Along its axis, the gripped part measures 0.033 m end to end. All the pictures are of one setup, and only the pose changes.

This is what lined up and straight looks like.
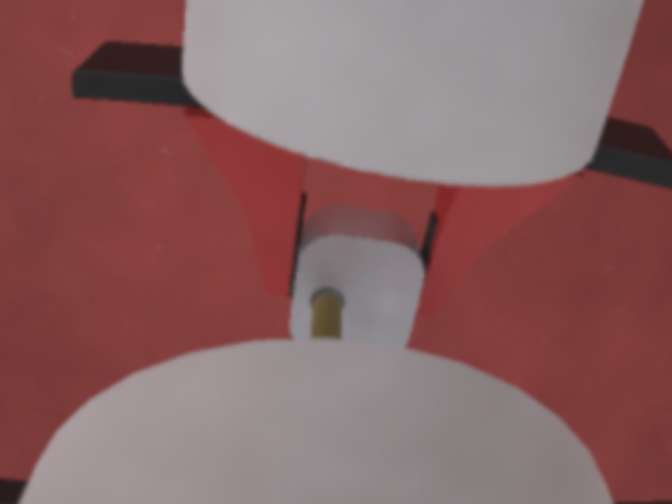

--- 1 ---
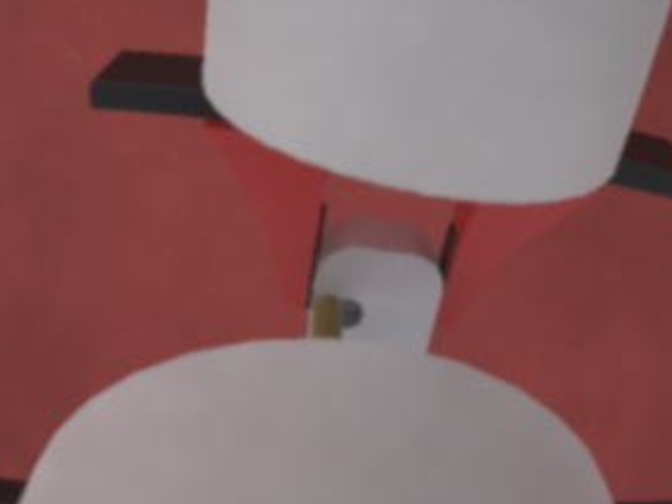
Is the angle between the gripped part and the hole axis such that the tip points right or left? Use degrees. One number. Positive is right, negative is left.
0

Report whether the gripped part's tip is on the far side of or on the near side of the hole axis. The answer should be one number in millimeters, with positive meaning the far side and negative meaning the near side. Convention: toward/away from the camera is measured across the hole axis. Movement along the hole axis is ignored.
-2.0

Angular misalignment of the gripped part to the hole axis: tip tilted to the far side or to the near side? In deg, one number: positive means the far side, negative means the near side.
0
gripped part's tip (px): (327, 306)
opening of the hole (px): (345, 313)

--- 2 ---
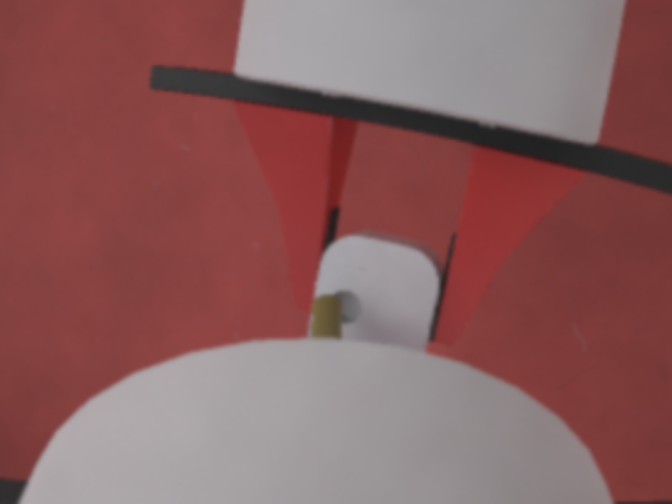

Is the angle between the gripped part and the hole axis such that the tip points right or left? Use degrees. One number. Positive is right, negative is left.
-12

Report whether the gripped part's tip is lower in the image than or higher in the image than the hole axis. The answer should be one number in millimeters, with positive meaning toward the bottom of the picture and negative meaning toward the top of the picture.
-1.5

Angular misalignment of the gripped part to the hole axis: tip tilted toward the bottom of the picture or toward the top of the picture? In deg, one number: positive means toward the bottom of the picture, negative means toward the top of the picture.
-21
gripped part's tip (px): (327, 306)
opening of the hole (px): (345, 307)

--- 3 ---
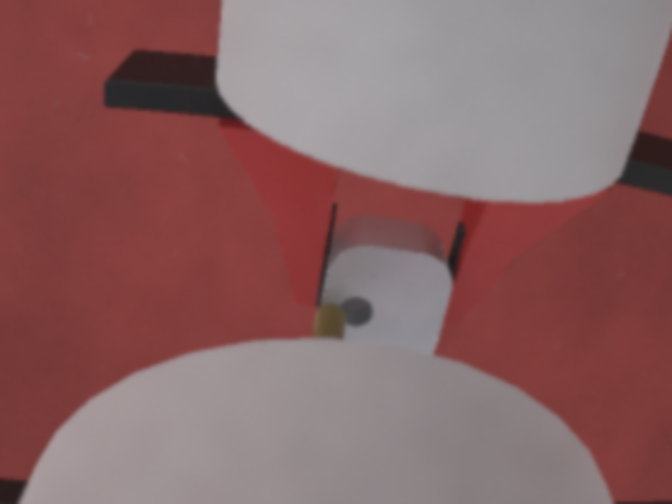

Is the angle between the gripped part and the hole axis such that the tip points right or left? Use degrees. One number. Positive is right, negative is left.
1

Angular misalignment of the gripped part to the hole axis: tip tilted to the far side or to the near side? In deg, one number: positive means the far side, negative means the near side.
7
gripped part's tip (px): (330, 316)
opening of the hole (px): (356, 311)

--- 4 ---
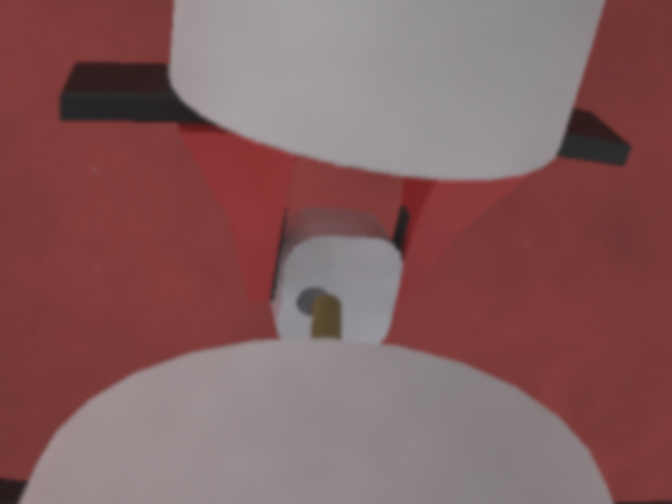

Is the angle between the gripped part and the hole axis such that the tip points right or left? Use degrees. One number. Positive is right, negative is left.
12

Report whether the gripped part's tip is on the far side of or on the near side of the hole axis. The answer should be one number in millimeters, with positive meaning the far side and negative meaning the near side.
-2.6
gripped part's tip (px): (327, 306)
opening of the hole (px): (313, 301)

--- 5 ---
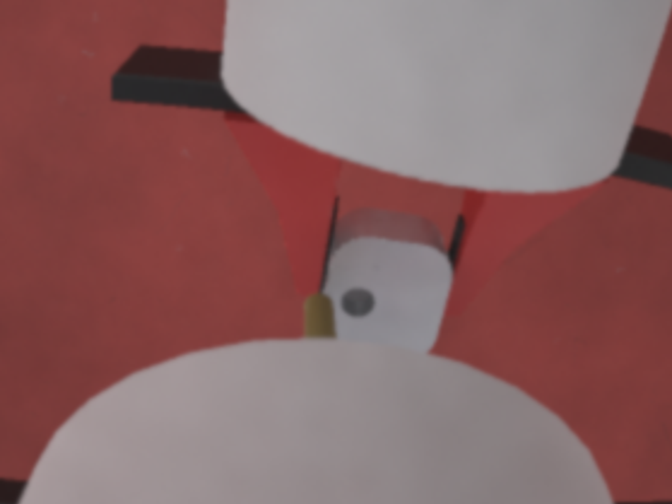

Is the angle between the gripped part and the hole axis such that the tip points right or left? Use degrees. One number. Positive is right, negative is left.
-4

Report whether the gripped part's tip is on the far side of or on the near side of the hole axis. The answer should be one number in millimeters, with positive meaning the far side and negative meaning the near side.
-2.2

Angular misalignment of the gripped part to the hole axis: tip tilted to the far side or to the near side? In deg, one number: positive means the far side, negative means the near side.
0
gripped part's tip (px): (319, 306)
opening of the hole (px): (357, 302)
